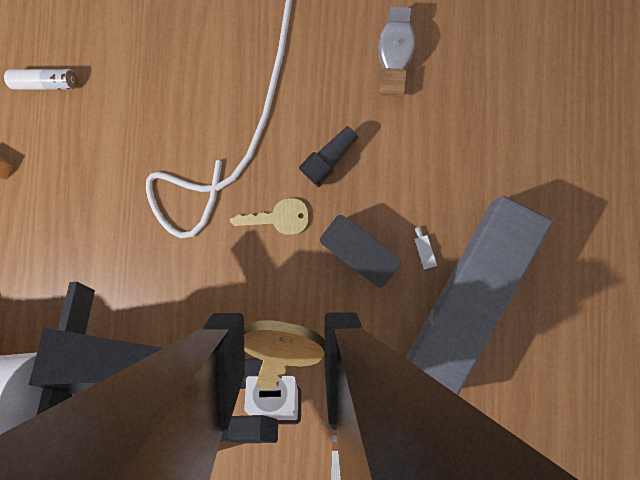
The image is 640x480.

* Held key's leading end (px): (266, 387)
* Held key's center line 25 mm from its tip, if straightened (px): (258, 374)

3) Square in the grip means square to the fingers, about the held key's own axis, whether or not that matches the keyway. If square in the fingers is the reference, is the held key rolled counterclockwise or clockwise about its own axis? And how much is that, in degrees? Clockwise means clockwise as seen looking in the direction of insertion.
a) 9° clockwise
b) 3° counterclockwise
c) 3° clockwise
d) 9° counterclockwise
a

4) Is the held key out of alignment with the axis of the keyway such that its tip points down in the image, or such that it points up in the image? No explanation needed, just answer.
Down

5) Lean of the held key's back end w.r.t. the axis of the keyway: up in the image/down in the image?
Up
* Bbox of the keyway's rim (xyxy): [258, 390, 281, 397]

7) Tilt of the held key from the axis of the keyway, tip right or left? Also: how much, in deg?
12° left

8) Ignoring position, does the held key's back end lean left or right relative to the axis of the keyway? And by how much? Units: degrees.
12° right
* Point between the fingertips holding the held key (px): (284, 344)
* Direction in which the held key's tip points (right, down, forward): [-0.21, 0.55, 0.81]

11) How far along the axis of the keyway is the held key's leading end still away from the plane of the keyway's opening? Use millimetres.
Can't tell exactly from nearly end-on: probably 10 to 31 mm. A look from the side would help.
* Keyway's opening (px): (270, 393)
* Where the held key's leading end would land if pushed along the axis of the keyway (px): (270, 393)

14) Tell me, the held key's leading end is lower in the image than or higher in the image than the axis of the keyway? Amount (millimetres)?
0.1 mm lower
